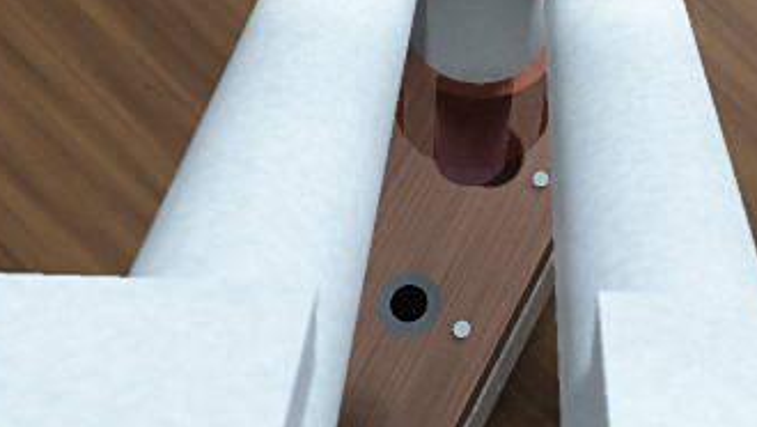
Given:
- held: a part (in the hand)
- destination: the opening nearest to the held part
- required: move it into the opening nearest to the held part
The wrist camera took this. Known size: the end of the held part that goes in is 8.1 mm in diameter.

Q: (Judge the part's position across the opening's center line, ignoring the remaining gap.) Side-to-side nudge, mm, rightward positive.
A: 2.1 mm
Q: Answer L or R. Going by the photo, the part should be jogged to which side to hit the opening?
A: R
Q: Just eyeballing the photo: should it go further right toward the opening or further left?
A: It should go further right.
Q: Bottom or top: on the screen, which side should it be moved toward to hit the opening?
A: top
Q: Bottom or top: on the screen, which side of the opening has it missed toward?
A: bottom
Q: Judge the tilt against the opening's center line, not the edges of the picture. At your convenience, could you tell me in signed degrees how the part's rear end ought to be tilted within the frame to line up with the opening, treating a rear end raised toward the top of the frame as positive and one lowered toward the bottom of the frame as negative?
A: -13°
